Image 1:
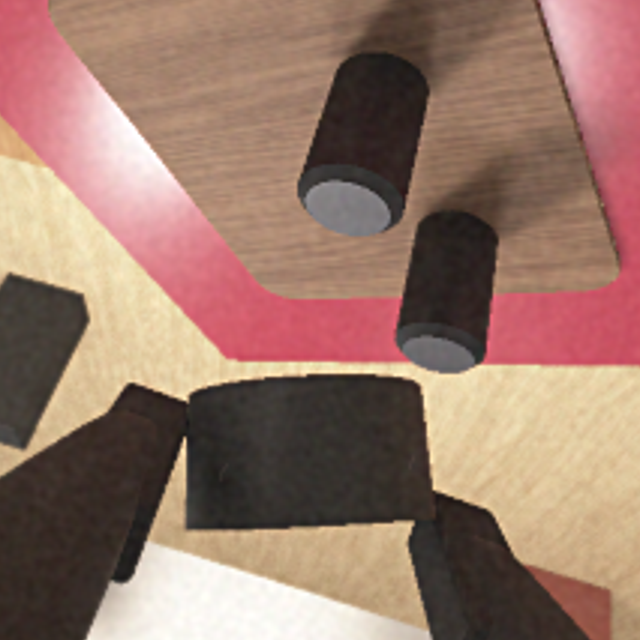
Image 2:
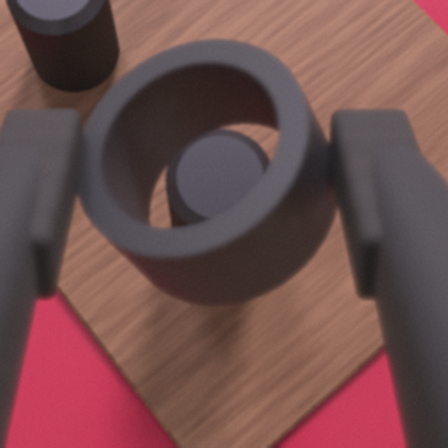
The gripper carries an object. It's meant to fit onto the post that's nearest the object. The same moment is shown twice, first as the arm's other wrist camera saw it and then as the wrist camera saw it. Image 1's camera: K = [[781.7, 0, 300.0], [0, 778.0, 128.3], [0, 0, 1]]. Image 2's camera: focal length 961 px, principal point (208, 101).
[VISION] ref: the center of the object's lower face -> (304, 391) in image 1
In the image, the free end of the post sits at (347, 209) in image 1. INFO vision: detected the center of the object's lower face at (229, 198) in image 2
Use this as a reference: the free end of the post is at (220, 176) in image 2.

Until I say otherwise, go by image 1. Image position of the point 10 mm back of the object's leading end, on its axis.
(308, 482)
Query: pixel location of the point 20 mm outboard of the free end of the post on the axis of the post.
(318, 313)
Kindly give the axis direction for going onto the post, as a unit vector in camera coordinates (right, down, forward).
[0.26, -0.71, 0.66]
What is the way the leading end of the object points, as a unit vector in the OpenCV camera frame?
[-0.05, -0.90, 0.43]
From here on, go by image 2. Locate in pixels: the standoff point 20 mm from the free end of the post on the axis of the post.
(221, 138)
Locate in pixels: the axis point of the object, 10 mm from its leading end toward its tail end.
(200, 159)
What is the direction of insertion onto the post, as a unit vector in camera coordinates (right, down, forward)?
[0.00, 0.36, 0.93]
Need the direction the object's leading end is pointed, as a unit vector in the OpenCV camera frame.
[0.35, 0.53, 0.77]
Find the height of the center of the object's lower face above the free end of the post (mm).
38.3
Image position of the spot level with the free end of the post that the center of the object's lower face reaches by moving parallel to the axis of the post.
(224, 261)
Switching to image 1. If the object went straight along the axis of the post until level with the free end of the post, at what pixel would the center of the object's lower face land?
(367, 158)
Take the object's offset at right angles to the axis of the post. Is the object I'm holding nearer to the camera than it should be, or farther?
It's nearer than it should be.
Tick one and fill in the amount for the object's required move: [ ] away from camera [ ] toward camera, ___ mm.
Away from camera, 14.1 mm
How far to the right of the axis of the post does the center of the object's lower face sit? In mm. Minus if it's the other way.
1.0
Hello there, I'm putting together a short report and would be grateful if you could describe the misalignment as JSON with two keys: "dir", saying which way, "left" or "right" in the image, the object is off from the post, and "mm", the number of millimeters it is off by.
{"dir": "right", "mm": 1.0}
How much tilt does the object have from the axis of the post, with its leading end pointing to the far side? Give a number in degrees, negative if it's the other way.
-15.8
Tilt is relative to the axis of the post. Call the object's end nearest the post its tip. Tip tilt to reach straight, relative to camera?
15.8° away from the camera.
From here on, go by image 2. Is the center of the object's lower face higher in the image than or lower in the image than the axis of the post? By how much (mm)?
14.1 mm lower
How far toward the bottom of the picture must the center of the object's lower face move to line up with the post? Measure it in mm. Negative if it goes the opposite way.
-14.1
